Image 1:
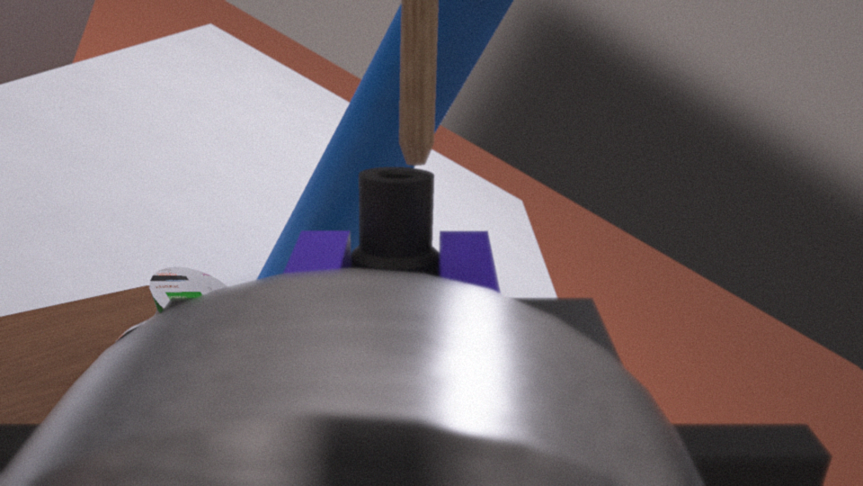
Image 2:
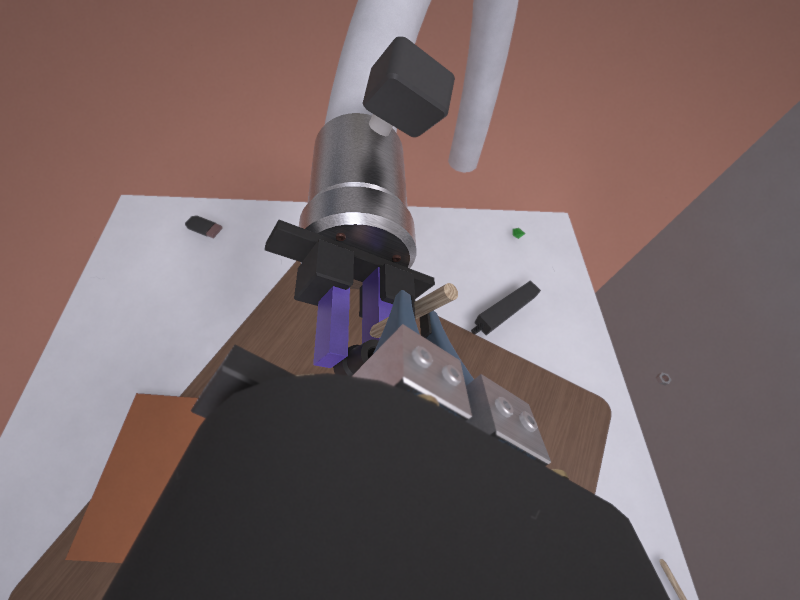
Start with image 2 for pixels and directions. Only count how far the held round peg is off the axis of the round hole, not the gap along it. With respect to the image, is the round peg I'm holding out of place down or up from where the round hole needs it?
up

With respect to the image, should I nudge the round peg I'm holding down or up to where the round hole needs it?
down

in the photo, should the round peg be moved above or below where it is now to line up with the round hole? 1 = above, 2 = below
2
